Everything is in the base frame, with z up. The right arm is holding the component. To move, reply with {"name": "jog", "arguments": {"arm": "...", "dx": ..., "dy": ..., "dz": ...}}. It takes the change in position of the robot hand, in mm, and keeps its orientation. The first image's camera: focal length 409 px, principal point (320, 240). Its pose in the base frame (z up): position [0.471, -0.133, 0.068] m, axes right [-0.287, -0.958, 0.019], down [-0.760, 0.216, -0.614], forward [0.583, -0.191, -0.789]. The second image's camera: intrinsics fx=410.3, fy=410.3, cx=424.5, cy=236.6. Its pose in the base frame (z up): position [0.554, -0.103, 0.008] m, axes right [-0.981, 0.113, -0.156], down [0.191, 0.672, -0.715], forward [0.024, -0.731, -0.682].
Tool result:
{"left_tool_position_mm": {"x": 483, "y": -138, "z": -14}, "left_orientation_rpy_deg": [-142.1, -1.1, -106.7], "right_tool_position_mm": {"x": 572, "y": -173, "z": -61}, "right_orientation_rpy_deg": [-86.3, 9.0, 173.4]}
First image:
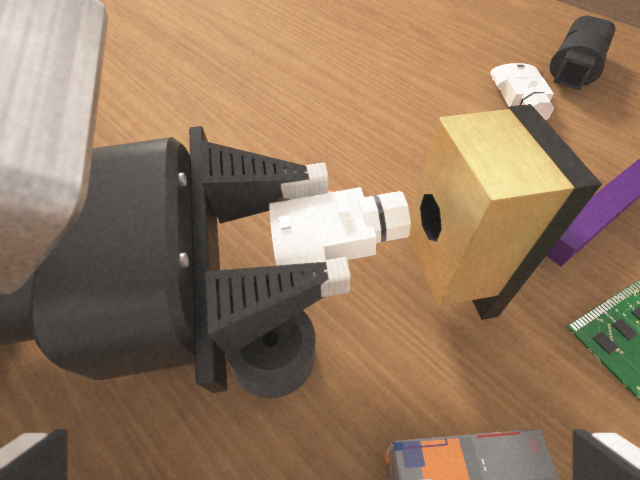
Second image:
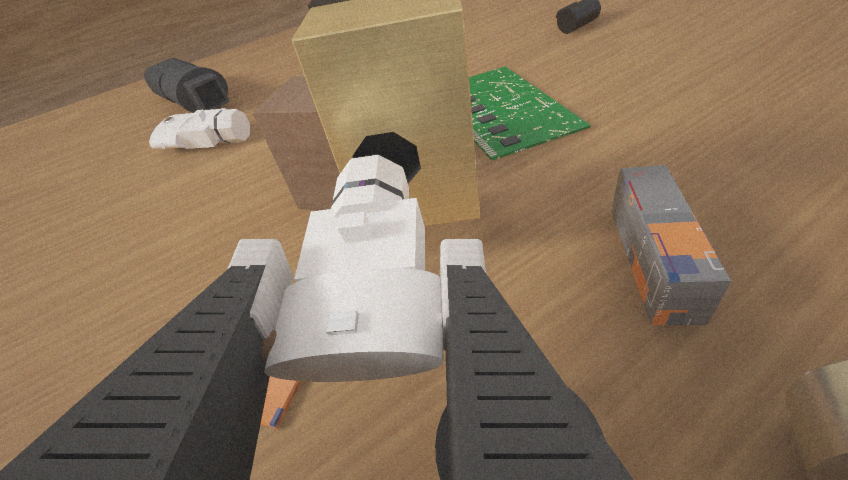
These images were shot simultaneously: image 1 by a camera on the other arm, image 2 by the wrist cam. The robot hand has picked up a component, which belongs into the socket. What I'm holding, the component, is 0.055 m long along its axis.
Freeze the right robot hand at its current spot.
{"name": "jog", "arguments": {"arm": "right", "dx": 0, "dy": 0, "dz": 0}}
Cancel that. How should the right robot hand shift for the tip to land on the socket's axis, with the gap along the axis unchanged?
{"name": "jog", "arguments": {"arm": "right", "dx": -3, "dy": 0, "dz": -1}}
